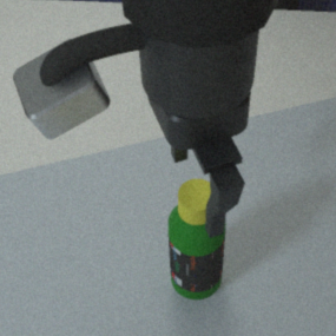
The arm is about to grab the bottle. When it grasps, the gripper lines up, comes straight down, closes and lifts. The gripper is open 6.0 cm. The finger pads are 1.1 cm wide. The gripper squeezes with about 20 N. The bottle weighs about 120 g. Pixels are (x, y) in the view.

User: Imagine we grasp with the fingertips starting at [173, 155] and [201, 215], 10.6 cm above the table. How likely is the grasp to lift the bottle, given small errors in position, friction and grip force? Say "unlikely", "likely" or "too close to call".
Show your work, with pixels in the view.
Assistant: Way in: a finger hits the bottle at [199, 210].
Answer: unlikely
